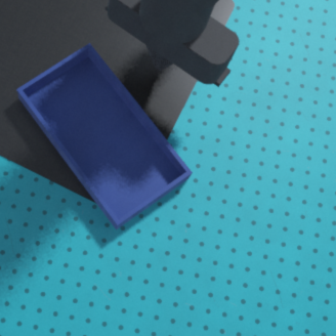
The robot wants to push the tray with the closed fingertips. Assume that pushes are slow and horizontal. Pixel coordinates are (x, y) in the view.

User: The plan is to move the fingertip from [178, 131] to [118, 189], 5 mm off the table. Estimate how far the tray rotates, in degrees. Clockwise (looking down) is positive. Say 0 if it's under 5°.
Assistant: 38
